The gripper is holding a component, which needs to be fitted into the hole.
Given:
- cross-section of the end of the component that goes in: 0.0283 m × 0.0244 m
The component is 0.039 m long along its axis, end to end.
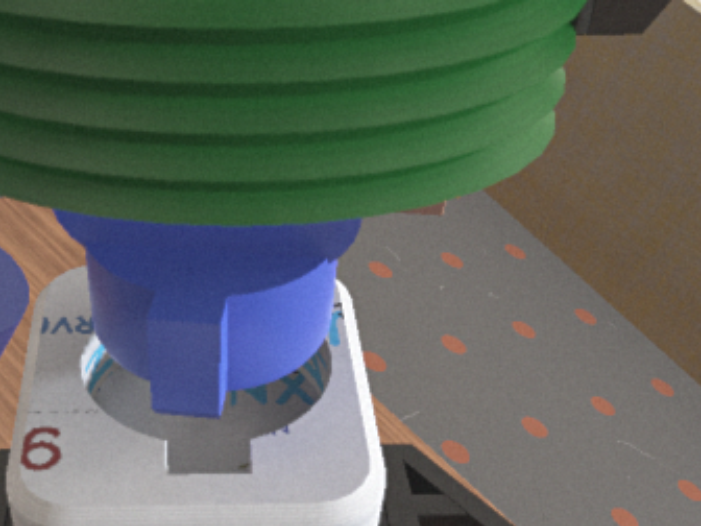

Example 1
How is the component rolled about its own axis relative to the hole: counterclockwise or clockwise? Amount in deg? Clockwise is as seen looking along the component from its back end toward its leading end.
9° clockwise
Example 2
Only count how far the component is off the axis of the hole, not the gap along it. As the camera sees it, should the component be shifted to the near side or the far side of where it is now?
the near side
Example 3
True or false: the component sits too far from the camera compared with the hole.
True
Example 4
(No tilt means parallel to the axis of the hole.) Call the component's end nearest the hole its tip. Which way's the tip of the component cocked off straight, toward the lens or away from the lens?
Toward
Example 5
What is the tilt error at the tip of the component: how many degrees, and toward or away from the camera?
2° toward the camera
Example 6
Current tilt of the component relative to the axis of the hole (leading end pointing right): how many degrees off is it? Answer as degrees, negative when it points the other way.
0
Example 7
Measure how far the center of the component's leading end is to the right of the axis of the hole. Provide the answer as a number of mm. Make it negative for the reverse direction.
0.5
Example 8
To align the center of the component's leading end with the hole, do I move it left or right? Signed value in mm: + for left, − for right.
0.5
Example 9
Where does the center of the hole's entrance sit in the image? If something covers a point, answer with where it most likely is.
[206, 358]
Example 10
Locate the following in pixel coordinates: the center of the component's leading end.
[211, 321]
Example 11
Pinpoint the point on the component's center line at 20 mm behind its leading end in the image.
[210, 134]
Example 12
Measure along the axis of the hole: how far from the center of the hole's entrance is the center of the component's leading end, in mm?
3.0 mm
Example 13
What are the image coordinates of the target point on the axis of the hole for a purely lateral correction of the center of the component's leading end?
[206, 334]
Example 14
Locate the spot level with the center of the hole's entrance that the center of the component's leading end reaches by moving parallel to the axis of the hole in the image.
[211, 344]
